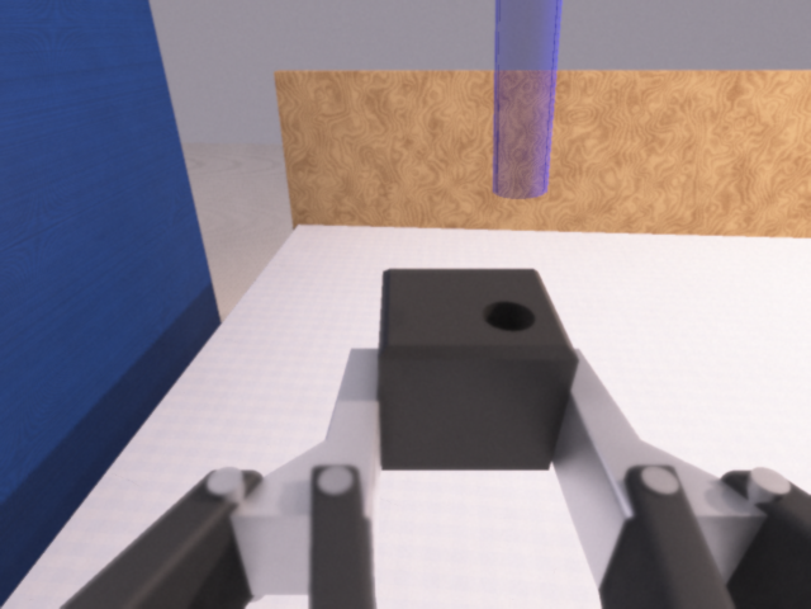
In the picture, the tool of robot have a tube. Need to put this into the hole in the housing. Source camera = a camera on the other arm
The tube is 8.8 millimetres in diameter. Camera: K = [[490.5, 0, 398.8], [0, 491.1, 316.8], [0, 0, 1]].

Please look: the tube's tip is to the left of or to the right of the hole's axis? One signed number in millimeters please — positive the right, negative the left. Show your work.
Leading end at [519, 189], hole at [508, 315]
Gap along the axis ≈ 22.2 mm
Pushed straight in, it lands at [503, 301]
Its miss has a component of 7.0 px to the left
Scale that way ≈ 5.43 px/mm
Offset = 7.0 / 5.43 = 1.3 mm
Answer: -1.3
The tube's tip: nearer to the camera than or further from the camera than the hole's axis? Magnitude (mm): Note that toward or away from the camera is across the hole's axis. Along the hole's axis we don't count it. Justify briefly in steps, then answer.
Leading end at [519, 189], hole at [508, 315]
Gap along the axis ≈ 22.2 mm
Pushed straight in, it lands at [503, 301]
Its miss has a component of 13.5 px further from the camera
Scale that way ≈ 2.91 px/mm
Offset = 13.5 / 2.91 = 4.6 mm
Answer: Further, 4.6 mm
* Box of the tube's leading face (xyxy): [492, 181, 547, 199]
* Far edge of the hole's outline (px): [510, 301]
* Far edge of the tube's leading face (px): [521, 180]
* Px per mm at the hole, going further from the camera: 3.0
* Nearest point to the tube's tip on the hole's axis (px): [526, 200]
